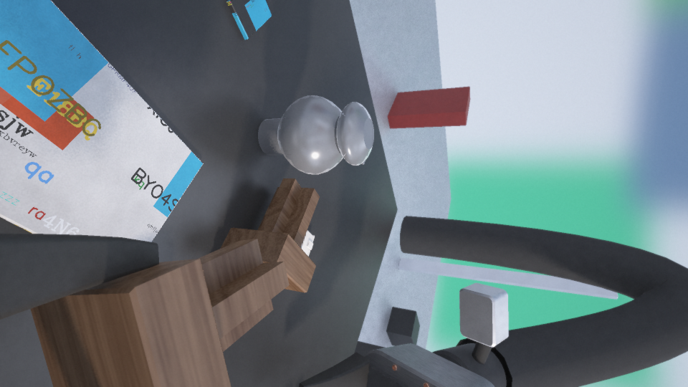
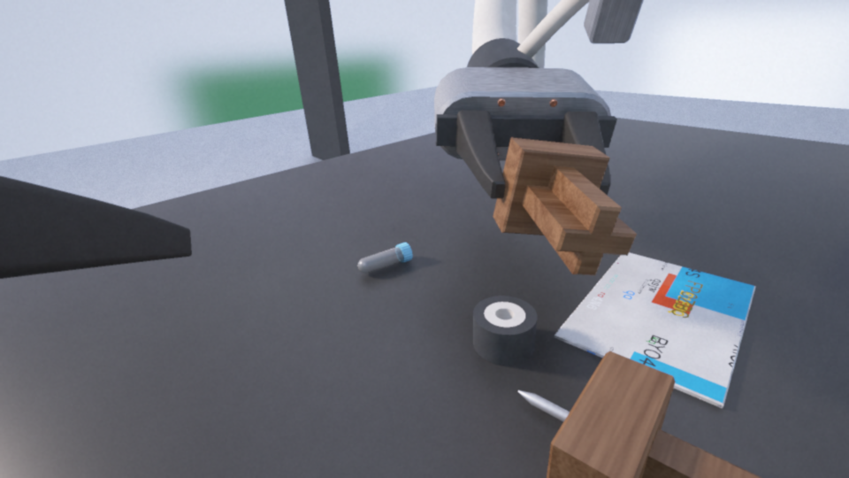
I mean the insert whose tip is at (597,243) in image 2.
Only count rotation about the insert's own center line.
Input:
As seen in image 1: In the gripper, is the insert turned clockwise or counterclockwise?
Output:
counterclockwise
